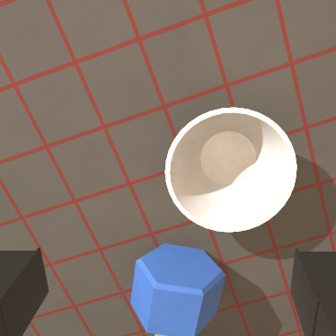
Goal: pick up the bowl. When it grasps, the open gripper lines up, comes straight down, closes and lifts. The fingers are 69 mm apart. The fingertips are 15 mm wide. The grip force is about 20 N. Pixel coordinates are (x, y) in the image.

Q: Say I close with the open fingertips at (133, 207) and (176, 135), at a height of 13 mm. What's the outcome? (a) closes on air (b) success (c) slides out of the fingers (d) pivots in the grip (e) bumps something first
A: e
